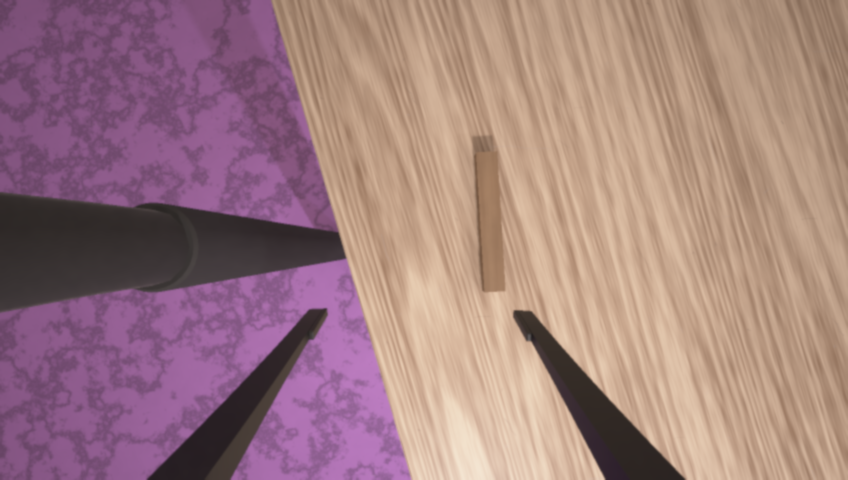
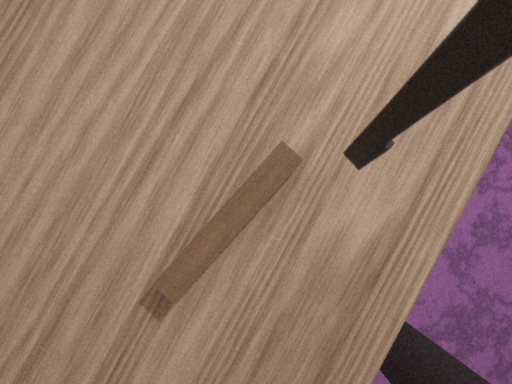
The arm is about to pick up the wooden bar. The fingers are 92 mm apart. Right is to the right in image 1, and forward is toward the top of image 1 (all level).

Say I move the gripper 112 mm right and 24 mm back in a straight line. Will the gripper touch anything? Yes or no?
No
